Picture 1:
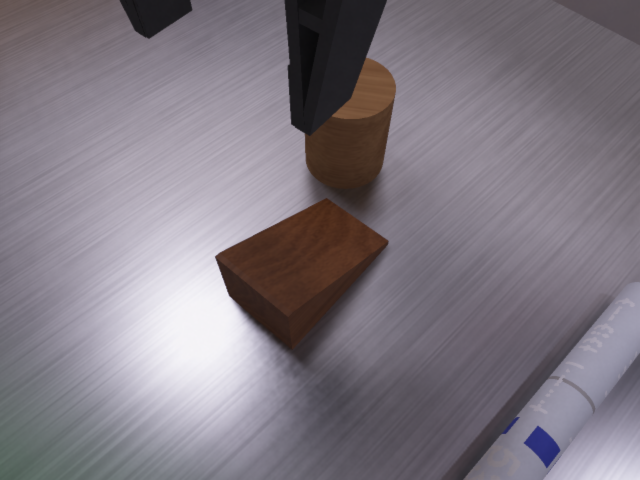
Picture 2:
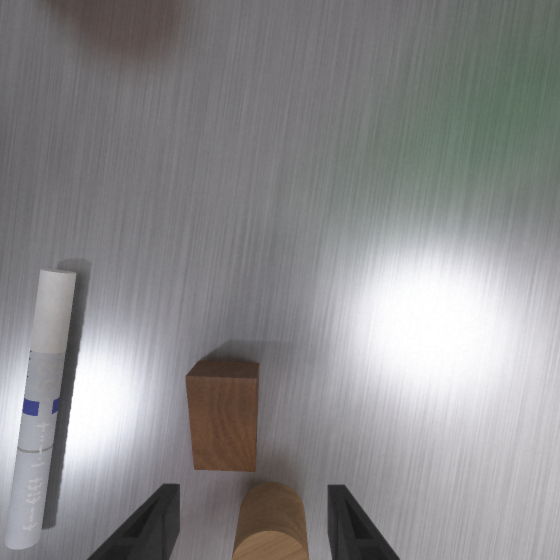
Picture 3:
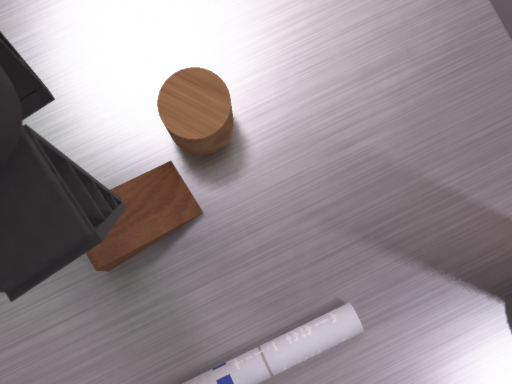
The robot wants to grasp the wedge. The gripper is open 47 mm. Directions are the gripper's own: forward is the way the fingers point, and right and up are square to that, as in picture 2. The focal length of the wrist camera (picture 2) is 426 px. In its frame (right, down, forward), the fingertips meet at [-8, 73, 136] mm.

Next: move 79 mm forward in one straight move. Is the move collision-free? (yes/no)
no
